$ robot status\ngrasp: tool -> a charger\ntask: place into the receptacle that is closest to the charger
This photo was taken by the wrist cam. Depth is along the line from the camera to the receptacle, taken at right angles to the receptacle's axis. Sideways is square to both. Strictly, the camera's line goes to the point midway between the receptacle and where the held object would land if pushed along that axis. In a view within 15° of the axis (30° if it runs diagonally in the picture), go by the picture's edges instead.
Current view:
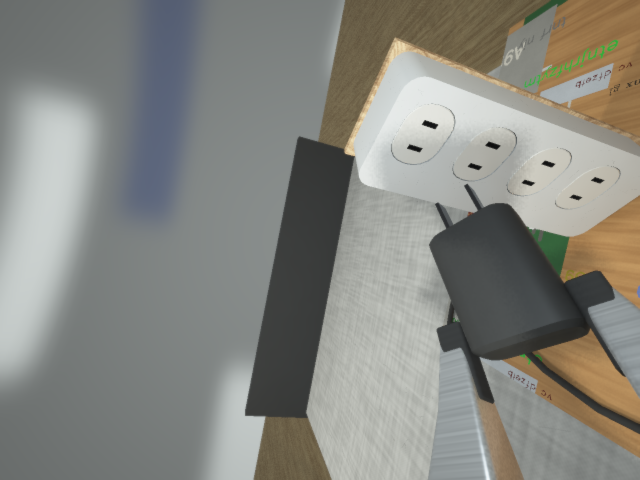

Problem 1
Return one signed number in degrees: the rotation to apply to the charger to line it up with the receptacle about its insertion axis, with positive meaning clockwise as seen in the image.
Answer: -24.5

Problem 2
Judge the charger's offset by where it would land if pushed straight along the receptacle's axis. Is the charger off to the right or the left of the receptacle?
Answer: It's off to the right.

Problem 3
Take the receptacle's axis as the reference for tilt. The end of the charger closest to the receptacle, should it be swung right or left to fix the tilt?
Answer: It should be swung right.

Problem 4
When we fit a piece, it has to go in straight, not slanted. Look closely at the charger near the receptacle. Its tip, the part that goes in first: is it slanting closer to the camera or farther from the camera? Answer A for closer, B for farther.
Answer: A

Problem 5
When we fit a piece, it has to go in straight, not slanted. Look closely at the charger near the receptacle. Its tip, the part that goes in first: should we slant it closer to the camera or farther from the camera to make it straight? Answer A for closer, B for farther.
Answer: B

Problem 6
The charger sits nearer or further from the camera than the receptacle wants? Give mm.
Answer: Further, 8.2 mm.
